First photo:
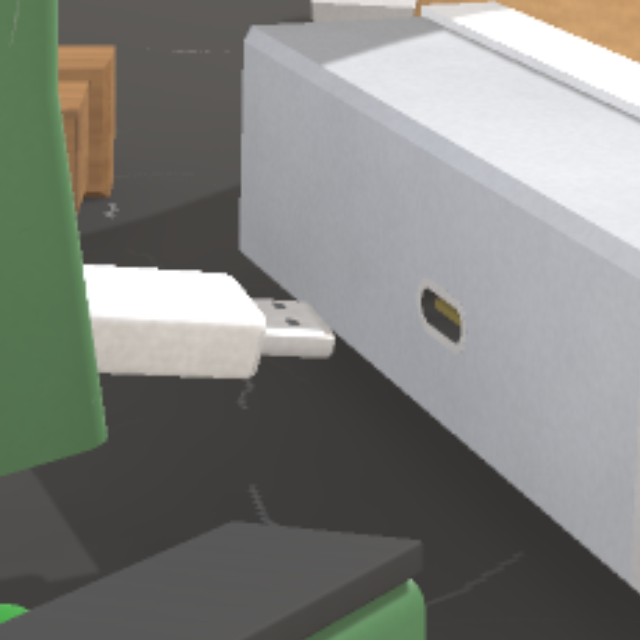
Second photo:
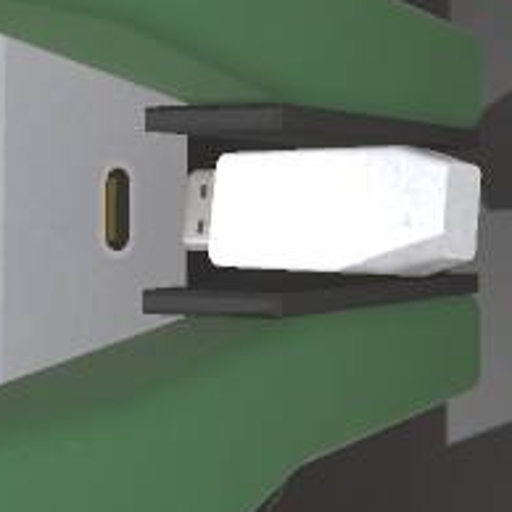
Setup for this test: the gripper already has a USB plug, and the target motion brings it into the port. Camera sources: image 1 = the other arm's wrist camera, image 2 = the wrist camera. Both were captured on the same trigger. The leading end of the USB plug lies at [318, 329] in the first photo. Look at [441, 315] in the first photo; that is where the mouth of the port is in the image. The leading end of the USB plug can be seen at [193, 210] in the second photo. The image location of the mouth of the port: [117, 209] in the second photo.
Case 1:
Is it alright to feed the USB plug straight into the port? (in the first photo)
Not yet. Tilt the USB plug's back end 9° toward the bottom of the picture and 3° away from the viewer, pivoting on its tip. Twist it 5° anticlockwise, as seen from its back end. Then slide it straight in.
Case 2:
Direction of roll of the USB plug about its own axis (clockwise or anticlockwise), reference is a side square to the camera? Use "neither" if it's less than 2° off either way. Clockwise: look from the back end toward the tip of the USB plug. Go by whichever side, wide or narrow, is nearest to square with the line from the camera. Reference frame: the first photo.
clockwise
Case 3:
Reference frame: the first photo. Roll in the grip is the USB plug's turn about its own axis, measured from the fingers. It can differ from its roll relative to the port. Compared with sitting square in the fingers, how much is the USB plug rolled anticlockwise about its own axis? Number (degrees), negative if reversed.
-5
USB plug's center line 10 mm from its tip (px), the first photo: [208, 323]
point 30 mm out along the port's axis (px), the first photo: [106, 355]
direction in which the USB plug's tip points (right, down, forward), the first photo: [0.86, 0.14, 0.49]
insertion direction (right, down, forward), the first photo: [0.88, -0.03, 0.47]
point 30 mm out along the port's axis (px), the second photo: [331, 209]
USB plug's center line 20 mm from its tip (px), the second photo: [317, 210]
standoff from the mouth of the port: 11.5 mm
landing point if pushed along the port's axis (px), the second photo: [117, 210]
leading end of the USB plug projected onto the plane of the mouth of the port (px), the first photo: [440, 314]
